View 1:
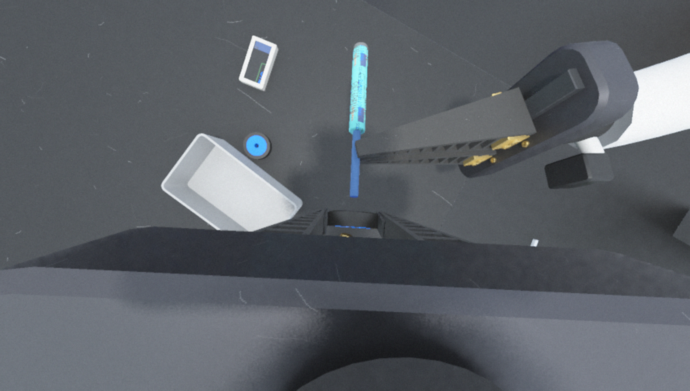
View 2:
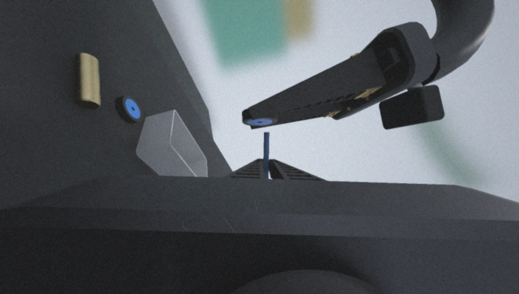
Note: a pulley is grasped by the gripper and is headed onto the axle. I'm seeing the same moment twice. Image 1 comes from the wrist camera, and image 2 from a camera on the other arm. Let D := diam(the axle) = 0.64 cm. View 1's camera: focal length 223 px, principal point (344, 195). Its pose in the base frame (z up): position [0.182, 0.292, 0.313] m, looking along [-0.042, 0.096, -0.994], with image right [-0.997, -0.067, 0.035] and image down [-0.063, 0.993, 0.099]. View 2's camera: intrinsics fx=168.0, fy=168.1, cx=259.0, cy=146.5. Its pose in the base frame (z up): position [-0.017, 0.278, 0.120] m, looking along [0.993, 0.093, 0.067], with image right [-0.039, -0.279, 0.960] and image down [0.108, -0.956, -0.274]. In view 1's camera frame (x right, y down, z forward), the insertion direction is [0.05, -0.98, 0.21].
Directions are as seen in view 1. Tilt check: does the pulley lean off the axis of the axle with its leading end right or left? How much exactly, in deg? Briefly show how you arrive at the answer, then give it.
Leading end at (353, 212)
10 mm back along its center line: (352, 225)
If it were straight, that would be at (352, 225)
The difference has a component of 0.2 px left
At about 1.29 px/mm, that's 0.2 / 1.29 = 0.2 mm
Its back end leans asin(0.2 / 10) = 1° that way, so its leading end points right
Final answer: 1° right
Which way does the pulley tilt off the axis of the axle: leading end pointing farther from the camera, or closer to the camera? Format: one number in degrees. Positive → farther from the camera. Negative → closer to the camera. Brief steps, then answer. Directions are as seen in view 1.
If it were straight, the pulley would be seen about 82° from end-on
It's seen about 86° from end-on
Its back end leans 86 - 82 = 4° farther from the camera, so its leading end points closer to the camera
Final answer: -4
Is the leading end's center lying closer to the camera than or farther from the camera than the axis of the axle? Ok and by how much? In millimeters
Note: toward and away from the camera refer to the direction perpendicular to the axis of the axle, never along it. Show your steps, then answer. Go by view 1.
View 1: leading end at (353, 212), axle at (353, 196)
View 2: leading end at (259, 122), axle at (266, 132)
Let g be the gap along the axis, d the offset away from view 1's camera, and s the offset to the right in view 1
s ≈ 0.0 mm
In view 1 it looks 12.7 mm out along the axis: 0.98 g + 0.21 d = 12.7
In view 2 it looks -8.2 mm across the axis (right is positive): -0.99 d + 0.16 s = -8.2
Solving: g = 11.2 mm, d = 8.3 mm
Final answer: 8.3 mm farther
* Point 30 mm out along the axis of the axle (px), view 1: (352, 236)
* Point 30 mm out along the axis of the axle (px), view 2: (267, 106)
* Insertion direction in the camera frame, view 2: [-0.02, 0.99, -0.11]
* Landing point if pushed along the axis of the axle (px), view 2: (259, 132)
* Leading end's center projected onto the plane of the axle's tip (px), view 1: (353, 198)
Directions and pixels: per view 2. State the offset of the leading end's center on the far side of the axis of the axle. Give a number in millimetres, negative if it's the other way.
-1.1
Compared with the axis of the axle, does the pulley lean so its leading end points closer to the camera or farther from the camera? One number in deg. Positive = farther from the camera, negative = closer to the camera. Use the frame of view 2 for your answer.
0
